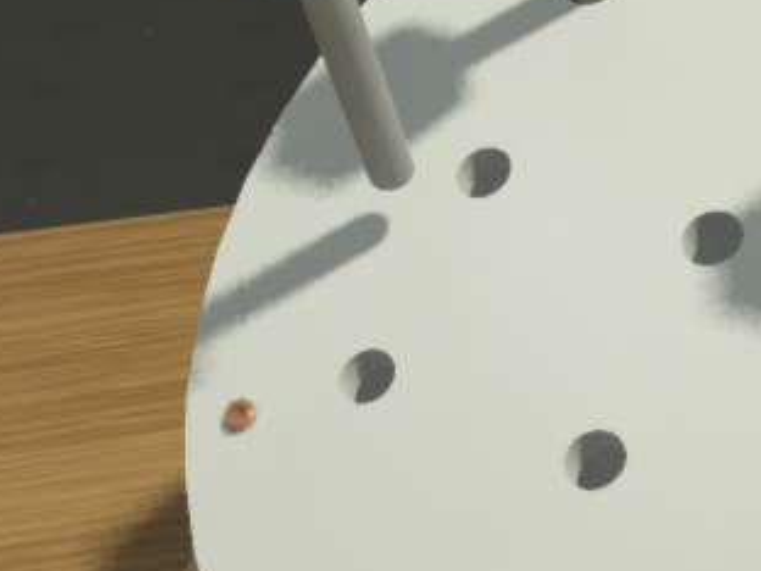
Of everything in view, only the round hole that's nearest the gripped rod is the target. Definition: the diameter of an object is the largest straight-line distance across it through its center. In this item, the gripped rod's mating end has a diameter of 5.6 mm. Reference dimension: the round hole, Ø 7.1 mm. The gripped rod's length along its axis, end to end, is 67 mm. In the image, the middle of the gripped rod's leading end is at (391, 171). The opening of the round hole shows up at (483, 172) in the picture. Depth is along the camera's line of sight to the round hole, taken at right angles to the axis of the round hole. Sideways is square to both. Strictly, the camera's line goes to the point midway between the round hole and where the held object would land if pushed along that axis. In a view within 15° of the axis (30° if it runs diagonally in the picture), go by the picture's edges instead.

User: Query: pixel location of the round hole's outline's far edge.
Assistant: (470, 154)
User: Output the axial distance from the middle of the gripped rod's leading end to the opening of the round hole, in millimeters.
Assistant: 7.4 mm
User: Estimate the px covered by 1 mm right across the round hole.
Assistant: 8.4
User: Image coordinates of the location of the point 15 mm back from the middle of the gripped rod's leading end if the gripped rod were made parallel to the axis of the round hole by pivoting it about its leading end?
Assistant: (338, 99)
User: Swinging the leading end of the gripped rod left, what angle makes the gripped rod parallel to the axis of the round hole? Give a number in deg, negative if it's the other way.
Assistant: -11
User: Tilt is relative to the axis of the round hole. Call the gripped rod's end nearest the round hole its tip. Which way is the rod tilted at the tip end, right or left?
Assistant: Left
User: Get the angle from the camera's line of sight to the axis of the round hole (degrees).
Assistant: 40 degrees
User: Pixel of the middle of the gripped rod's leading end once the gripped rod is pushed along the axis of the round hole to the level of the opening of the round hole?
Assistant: (415, 204)
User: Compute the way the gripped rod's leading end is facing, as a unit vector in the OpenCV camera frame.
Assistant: [0.21, 0.55, 0.80]
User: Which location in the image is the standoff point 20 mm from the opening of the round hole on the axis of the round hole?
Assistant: (418, 77)
